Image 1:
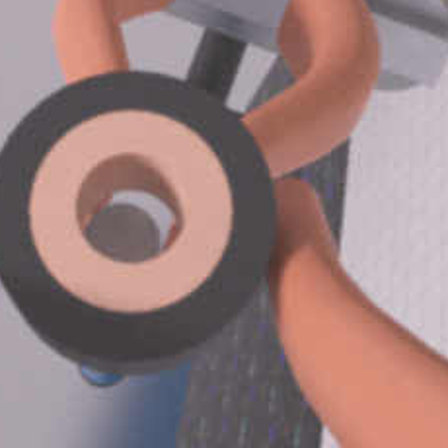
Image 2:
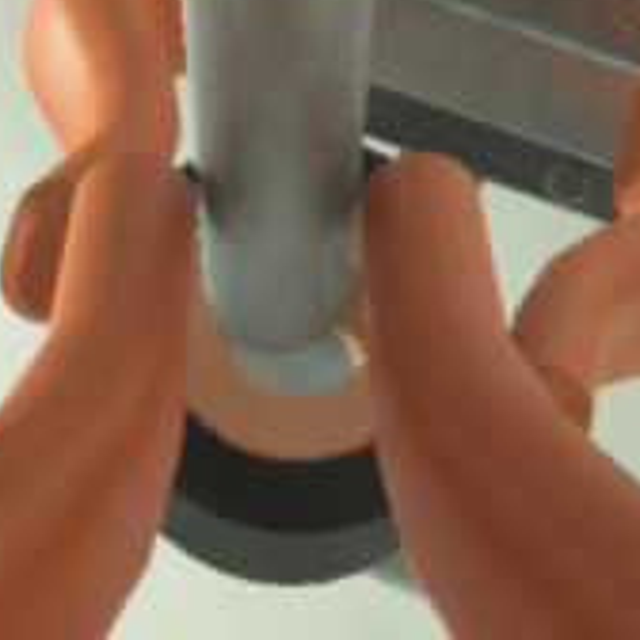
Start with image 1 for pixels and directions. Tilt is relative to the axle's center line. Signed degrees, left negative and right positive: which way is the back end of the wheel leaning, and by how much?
-2°

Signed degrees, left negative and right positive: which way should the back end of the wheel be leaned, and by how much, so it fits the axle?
+2°

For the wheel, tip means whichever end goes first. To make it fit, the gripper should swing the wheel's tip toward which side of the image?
Left

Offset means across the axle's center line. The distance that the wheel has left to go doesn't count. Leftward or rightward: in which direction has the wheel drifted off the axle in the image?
Rightward

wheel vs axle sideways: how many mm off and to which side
0.8 mm, right

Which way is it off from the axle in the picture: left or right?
Right

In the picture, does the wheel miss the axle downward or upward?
It misses downward in the picture.

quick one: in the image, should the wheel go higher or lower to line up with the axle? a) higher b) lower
a

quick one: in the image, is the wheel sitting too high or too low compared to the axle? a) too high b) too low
b
